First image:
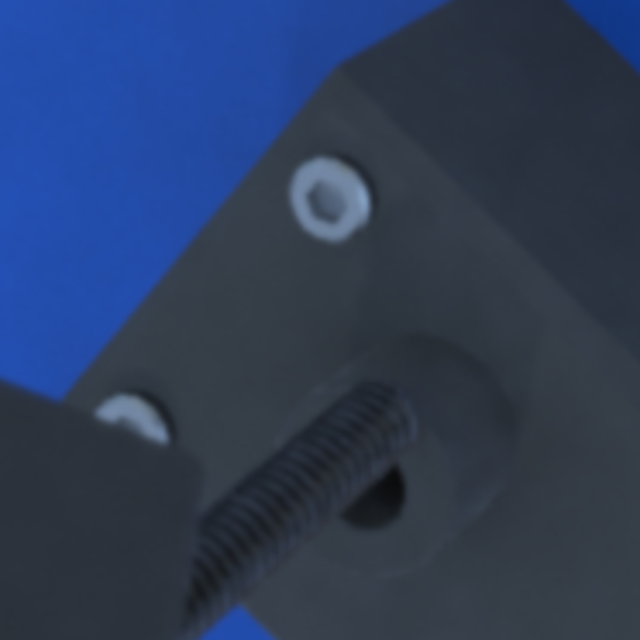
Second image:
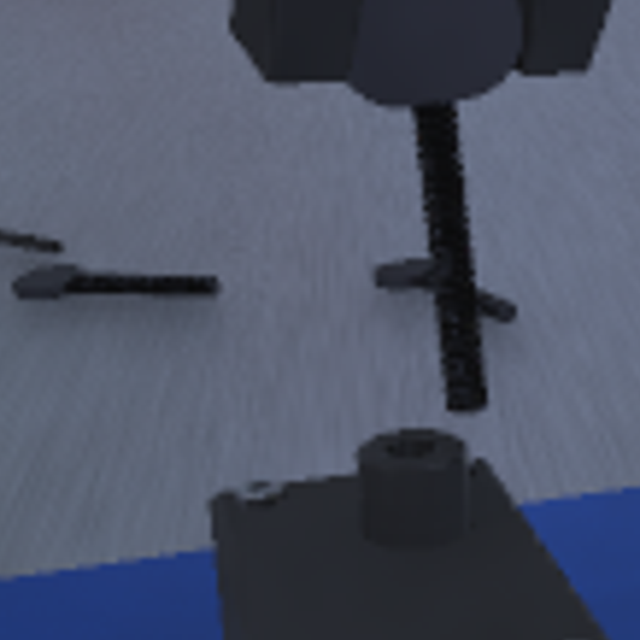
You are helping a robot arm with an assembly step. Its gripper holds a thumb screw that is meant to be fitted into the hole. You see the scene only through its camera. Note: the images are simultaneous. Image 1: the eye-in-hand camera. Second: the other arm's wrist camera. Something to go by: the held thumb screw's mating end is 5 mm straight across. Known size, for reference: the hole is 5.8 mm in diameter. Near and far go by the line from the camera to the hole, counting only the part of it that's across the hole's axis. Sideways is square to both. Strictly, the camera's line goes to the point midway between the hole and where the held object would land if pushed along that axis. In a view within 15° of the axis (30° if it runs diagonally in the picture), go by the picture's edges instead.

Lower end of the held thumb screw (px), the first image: (383, 416)
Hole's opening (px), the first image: (360, 485)
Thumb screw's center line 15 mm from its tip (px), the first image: (251, 530)
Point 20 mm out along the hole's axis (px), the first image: (194, 628)
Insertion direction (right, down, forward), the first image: [0.38, -0.26, 0.89]
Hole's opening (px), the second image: (411, 447)
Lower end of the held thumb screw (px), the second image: (467, 406)
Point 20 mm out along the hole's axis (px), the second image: (401, 270)
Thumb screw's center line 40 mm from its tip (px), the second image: (426, 43)
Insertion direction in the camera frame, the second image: [0.02, 0.94, 0.34]
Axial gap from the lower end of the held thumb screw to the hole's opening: 3.3 mm
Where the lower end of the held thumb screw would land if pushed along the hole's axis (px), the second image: (469, 434)
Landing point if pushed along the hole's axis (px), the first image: (407, 396)
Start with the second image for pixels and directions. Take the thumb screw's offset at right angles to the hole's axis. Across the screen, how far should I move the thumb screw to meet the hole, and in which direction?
6.3 mm to the left
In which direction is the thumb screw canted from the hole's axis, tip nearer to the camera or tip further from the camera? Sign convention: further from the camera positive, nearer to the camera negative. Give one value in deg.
1
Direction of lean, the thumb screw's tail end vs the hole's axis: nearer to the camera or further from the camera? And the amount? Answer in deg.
Nearer, 1°
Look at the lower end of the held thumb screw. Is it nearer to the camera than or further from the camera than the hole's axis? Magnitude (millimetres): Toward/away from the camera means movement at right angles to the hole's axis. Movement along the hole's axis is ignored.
Further, 2.8 mm
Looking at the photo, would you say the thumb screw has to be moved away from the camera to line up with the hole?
No
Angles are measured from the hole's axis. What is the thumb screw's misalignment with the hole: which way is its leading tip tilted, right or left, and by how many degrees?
Right, 3 degrees
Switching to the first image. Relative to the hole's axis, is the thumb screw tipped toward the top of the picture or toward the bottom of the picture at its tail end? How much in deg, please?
Down, 1°
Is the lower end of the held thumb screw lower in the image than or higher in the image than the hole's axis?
Higher
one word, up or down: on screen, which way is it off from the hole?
up
